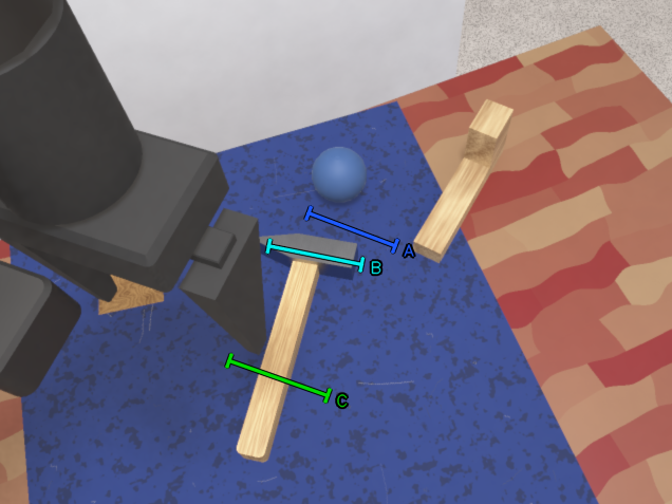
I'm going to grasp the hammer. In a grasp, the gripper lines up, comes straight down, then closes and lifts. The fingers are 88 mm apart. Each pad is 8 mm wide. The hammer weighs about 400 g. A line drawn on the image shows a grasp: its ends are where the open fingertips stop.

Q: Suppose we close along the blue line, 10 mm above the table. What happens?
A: The fingers miss it, and close on air.
